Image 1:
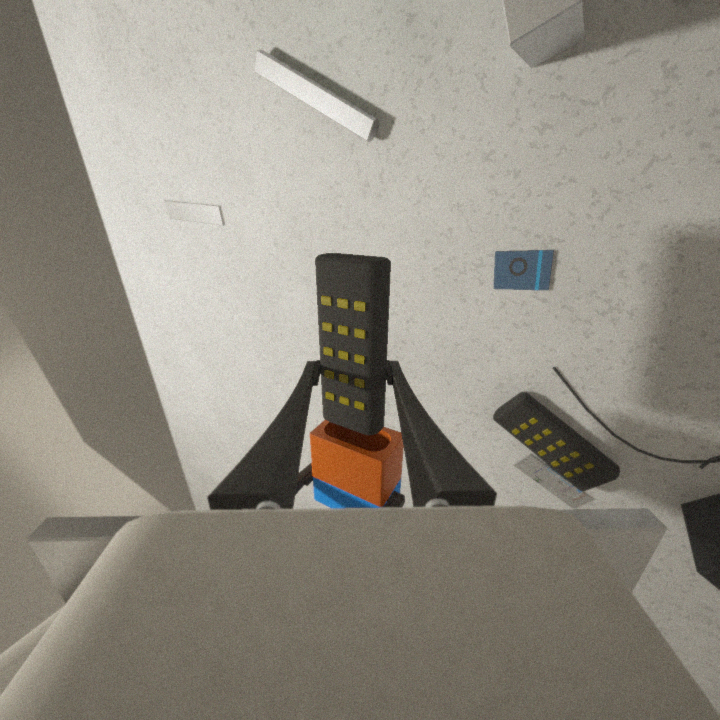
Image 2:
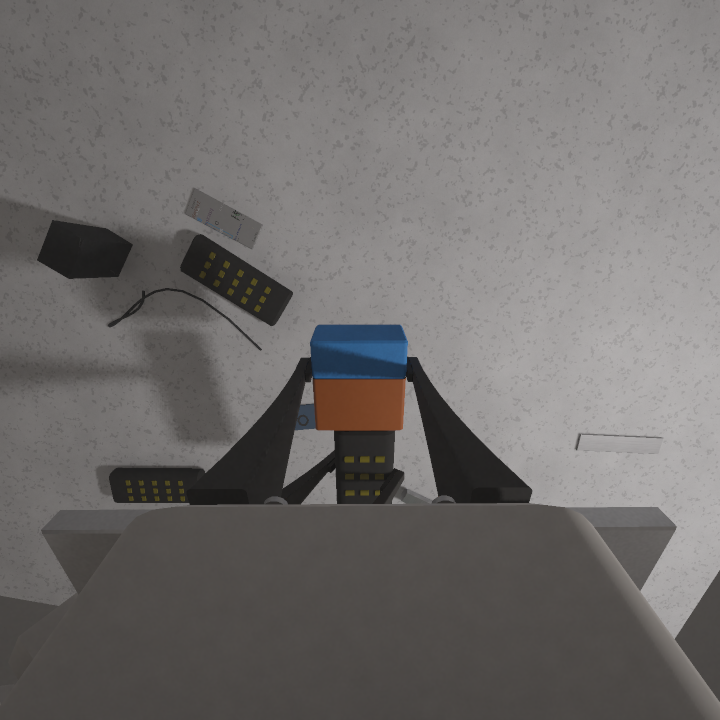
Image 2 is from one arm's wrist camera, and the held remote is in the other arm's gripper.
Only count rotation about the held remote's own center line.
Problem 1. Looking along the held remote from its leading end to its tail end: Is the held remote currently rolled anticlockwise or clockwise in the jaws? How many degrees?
anticlockwise, 31.0 degrees
